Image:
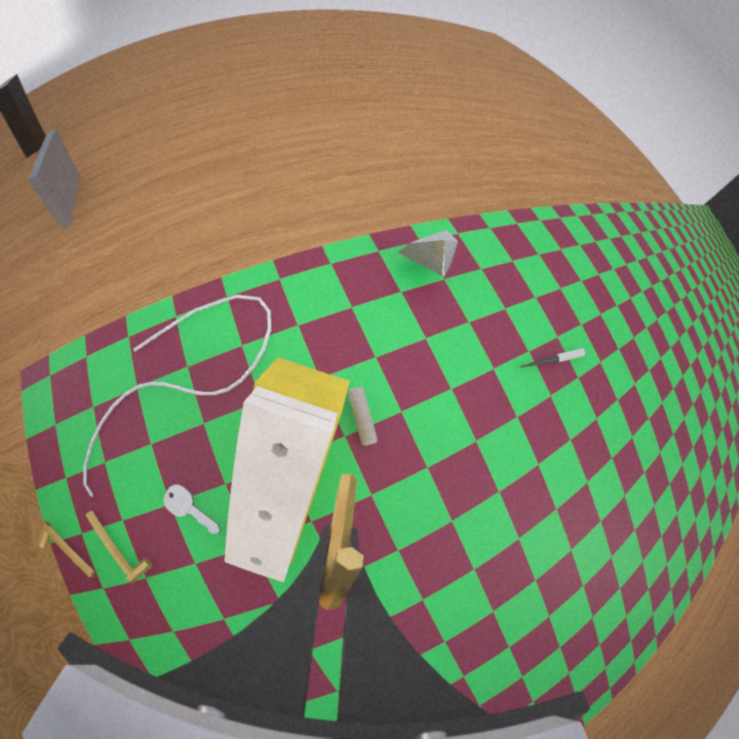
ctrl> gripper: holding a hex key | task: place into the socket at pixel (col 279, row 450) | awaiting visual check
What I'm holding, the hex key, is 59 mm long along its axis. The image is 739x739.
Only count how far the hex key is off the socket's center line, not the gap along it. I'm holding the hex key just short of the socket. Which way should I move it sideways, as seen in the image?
Left.
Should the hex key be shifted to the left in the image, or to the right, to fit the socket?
It should be shifted to the left.
